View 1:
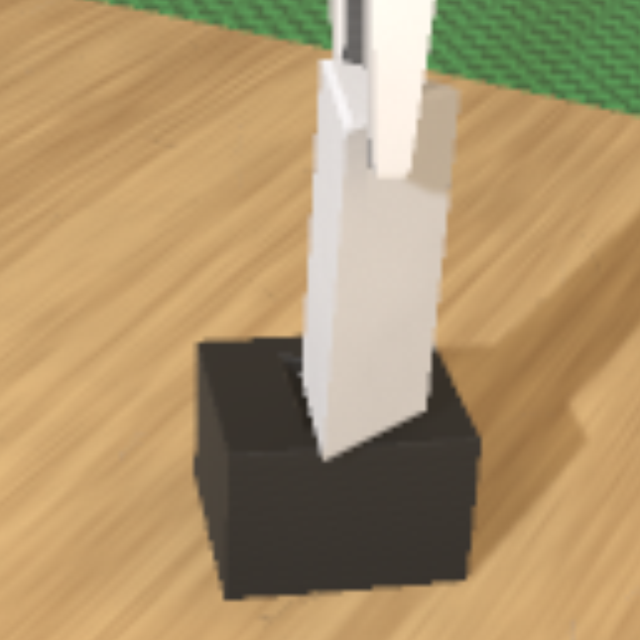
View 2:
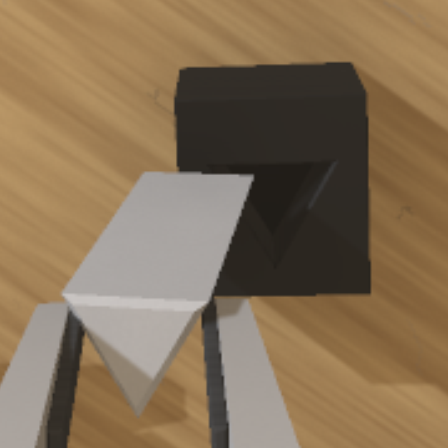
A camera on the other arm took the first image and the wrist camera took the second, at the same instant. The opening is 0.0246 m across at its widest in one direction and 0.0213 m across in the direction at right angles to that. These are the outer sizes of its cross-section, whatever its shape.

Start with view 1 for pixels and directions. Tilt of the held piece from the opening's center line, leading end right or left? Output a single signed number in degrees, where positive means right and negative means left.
-1
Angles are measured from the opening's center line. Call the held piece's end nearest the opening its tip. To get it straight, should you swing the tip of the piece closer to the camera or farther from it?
closer
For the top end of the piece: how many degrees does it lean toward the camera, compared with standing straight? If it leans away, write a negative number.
+7°
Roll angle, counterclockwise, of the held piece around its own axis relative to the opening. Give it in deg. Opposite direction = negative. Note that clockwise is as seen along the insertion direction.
-1
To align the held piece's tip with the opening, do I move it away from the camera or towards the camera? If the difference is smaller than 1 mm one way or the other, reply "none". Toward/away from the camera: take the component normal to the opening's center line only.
away
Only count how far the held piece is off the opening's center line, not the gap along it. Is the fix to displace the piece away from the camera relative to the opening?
Yes
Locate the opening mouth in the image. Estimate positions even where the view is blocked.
[334, 387]
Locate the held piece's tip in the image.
[349, 420]
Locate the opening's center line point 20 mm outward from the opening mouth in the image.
[339, 285]
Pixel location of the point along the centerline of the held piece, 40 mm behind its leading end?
[366, 219]
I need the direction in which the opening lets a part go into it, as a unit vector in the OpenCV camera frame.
[-0.02, 0.91, 0.41]
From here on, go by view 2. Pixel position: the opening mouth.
[273, 198]
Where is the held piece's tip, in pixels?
[200, 202]
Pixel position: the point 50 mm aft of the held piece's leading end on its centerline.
[151, 304]
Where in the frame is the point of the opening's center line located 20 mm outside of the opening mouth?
[277, 234]
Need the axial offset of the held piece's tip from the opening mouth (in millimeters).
2.5 mm
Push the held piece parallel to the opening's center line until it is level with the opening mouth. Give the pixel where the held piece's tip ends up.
[200, 198]
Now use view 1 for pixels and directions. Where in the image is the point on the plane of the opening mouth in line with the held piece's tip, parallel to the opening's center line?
[348, 432]
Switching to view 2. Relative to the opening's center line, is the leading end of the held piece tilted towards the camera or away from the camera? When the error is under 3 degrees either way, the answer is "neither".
neither
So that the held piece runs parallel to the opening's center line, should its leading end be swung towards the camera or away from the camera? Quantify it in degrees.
towards, 1 degree
